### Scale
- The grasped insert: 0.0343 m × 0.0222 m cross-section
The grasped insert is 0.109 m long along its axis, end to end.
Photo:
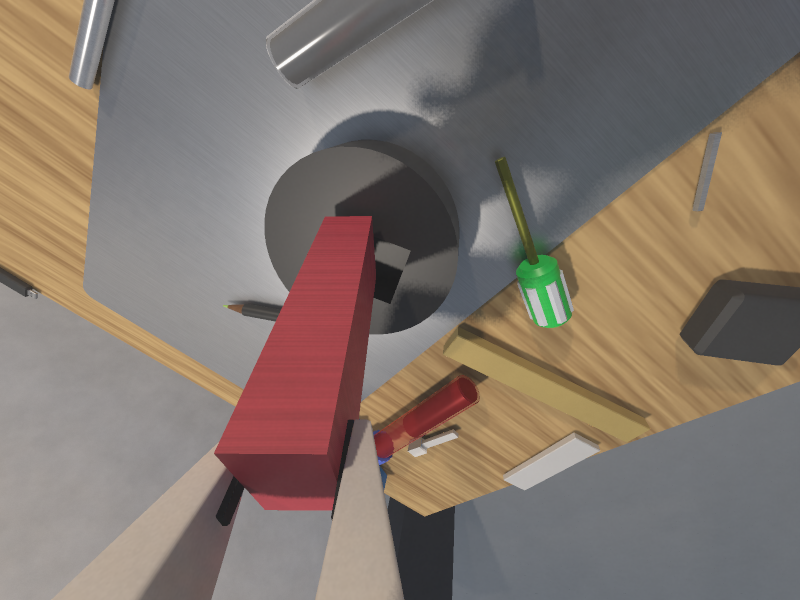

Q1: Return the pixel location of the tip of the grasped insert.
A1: (352,248)
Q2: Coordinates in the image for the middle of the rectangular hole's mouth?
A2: (379,271)
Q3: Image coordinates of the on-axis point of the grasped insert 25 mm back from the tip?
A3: (345,276)
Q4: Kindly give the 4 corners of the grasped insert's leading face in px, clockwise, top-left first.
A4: (325,216), (372,216), (376,275), (335,275)
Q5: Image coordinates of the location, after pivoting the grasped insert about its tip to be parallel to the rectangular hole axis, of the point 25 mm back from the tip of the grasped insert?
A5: (334,270)
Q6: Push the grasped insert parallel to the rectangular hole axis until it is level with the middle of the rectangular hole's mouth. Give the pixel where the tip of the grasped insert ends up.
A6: (354,245)
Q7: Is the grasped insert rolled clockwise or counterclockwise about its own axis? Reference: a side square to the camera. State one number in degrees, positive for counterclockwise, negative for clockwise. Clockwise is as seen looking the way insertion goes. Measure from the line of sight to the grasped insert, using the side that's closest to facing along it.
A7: 19
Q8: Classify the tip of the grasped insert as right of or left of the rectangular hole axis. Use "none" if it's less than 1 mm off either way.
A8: left
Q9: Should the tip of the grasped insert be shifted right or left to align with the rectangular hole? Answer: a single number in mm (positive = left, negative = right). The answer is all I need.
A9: -12.6
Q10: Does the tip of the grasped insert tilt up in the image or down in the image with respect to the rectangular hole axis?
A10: up
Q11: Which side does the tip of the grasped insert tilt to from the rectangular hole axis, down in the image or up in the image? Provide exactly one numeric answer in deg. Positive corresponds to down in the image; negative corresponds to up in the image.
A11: -7
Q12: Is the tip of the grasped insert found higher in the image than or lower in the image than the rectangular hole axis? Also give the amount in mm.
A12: 14.1 mm higher
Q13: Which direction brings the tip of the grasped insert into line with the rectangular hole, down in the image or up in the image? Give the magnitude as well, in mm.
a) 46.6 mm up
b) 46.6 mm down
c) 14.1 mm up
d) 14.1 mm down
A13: d
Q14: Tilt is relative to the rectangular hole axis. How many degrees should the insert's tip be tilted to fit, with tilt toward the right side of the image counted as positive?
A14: 10°
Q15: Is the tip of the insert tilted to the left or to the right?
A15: The tip is tilted to the left.
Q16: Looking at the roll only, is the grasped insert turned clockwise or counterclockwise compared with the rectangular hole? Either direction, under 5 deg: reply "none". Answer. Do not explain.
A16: counterclockwise
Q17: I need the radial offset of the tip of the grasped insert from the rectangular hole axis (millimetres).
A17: 18.9
